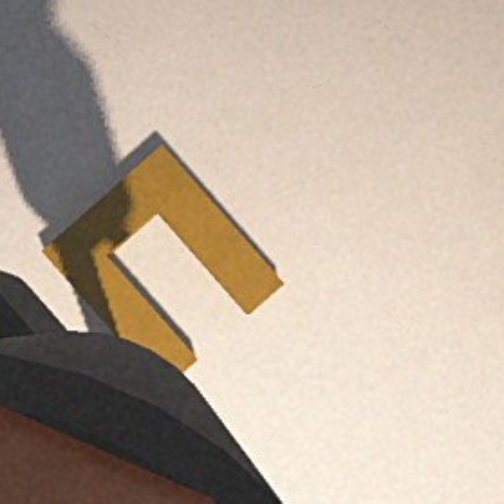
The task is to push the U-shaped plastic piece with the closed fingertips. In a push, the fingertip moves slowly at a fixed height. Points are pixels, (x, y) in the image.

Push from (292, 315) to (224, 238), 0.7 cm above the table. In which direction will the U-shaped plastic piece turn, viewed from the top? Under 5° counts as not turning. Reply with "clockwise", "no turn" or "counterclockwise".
counterclockwise
